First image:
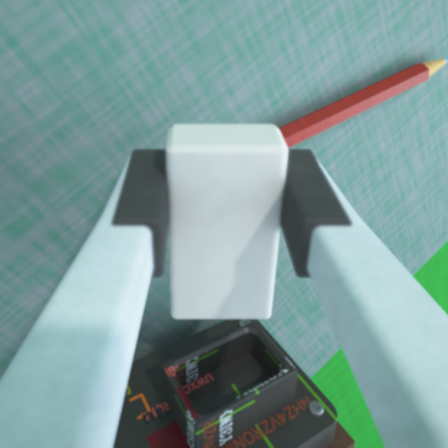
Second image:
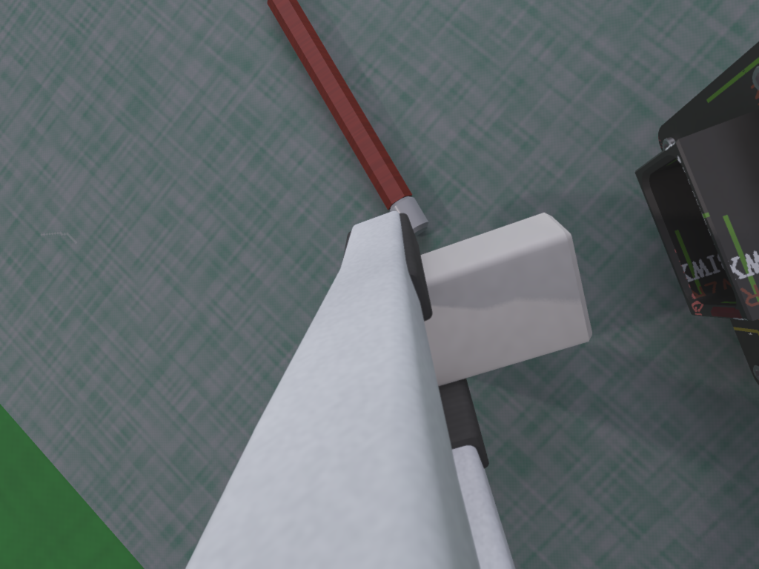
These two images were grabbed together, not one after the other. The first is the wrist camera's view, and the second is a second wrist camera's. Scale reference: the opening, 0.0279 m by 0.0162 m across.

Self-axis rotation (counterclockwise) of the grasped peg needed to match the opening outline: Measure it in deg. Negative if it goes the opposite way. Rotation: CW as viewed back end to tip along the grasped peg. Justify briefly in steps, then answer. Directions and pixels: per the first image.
Across its tip, its midline runs from (176, 302) to (263, 302)
Matched to the opening, that would run from (181, 318) to (255, 287)
So it's rolled about 29° clockwise
So: 29
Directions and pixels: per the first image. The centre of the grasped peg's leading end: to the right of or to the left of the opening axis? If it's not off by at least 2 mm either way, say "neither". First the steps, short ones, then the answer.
Tip at (219, 302), opening at (228, 367)
Gap along the axis ≈ 20.4 mm
Pushed straight in, it lands at (219, 355)
Its miss has a component of 9.2 px left
Scale that way ≈ 3.52 px/mm
Offset = 9.2 / 3.52 = 2.6 mm
So: left
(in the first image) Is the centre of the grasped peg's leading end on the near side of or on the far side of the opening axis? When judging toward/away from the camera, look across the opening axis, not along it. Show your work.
The first image: tip at (219, 302), opening at (228, 367)
The second image: tip at (571, 275), opening at (684, 236)
Let g be the gap along the axis, d the offset away from the first image's camera, and s the offset to the right in the first image
s ≈ -2.6 mm
In the first image it looks 15.5 mm out along the axis: 0.62 g + 0.78 d + 0.01 s = 15.5
In the second image it looks 20.5 mm out along the axis: 0.92 g + 0.32 d - 0.22 s = 20.5
Solving: g = 20.4 mm, d = 3.7 mm
So: far side
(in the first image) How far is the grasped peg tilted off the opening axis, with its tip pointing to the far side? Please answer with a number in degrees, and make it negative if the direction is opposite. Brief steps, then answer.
If it were straight, the grasped peg would be seen about 46° from end-on
It's seen about 45° from end-on
Its back end leans 46 - 45 = 1° to the near side, so its tip points to the far side
So: 1
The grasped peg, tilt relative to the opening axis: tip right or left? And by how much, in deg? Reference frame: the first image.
left, 1°
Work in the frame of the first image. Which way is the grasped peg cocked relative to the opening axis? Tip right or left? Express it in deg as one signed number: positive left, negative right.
1
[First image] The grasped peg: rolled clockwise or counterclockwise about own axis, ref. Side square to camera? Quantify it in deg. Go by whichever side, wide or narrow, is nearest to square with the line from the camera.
counterclockwise, 5°
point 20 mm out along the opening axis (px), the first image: (229, 314)
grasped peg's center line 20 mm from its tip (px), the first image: (221, 241)
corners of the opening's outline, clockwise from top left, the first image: (171, 366), (252, 327), (286, 367), (199, 415)
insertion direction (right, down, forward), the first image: [0.02, 0.90, 0.43]
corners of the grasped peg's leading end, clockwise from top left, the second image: (550, 215), (571, 234), (592, 335), (571, 308)
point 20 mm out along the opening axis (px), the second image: (578, 272)
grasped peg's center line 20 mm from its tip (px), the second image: (477, 305)
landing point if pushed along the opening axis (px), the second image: (674, 240)
